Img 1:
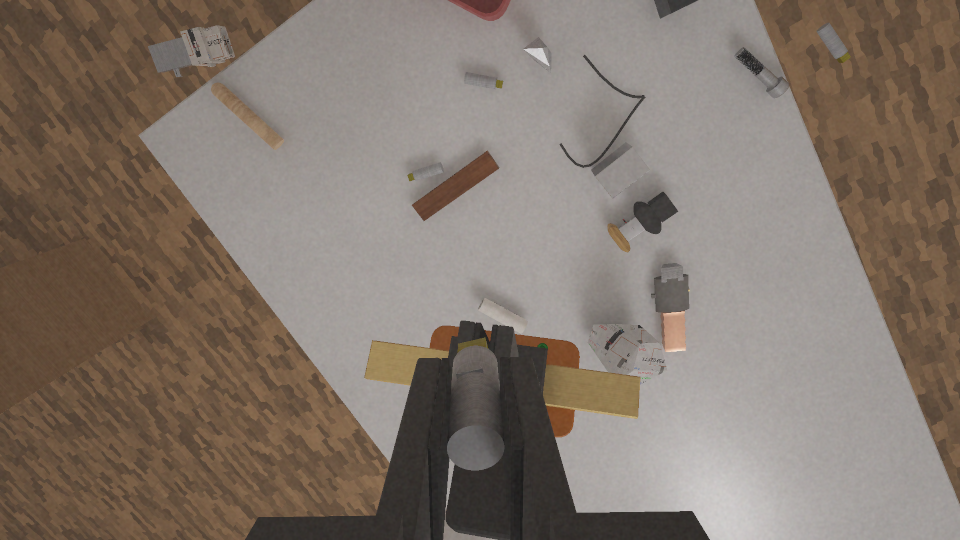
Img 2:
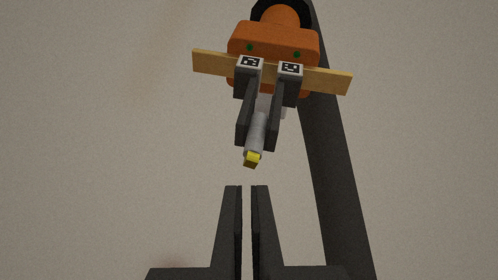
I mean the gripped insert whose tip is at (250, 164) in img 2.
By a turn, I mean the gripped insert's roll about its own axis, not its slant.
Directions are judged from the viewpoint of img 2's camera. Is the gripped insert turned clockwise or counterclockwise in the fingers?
Clockwise
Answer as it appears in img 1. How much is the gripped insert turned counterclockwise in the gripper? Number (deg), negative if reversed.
14
